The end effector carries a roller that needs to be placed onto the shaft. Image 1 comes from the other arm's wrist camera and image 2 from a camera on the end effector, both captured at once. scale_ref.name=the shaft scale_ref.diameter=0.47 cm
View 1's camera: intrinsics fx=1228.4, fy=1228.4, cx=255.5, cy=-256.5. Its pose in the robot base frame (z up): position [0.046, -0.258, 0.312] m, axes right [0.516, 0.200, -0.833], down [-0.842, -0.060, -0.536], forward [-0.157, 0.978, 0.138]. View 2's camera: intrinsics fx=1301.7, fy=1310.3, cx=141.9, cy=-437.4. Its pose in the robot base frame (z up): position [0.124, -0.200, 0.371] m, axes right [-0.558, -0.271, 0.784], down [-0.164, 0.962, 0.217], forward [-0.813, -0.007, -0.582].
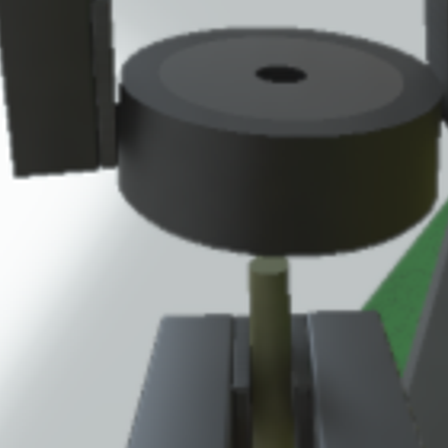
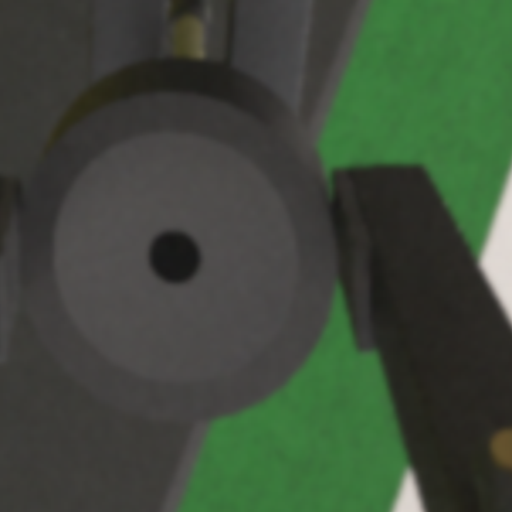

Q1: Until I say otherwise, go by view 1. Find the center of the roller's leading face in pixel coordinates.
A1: x=276, y=184
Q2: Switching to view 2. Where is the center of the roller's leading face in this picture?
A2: x=182, y=205
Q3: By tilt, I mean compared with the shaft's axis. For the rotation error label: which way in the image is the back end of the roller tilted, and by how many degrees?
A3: Left, 4°
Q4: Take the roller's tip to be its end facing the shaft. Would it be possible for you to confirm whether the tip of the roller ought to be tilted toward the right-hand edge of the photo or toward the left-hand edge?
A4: It ought to be tilted toward the left-hand edge.
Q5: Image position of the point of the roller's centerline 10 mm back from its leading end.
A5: x=176, y=247
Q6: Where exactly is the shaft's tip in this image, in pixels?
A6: x=188, y=205
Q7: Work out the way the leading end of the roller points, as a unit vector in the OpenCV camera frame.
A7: [0.10, 0.03, 0.99]
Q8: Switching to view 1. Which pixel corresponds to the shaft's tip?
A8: x=268, y=264
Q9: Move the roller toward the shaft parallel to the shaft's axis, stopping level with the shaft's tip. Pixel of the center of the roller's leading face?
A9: x=279, y=286
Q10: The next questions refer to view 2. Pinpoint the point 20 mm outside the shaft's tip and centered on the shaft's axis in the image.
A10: x=188, y=292
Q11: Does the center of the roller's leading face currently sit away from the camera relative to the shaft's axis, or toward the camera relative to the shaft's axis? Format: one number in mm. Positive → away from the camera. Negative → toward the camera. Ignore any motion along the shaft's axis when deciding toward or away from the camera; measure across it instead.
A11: -5
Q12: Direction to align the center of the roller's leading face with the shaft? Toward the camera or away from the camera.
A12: away
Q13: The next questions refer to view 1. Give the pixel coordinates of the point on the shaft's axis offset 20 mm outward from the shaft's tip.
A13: x=263, y=89
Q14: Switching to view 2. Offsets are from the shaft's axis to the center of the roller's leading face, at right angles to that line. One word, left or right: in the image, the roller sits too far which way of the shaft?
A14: left
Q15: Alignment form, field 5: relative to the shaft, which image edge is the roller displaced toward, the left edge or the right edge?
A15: Left edge
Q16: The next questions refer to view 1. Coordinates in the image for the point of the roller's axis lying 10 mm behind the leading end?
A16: x=280, y=93
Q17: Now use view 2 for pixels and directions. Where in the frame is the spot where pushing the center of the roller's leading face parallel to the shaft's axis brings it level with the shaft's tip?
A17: x=182, y=161
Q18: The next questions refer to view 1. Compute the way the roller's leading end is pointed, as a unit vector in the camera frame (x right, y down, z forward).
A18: [-0.04, 1.00, 0.07]
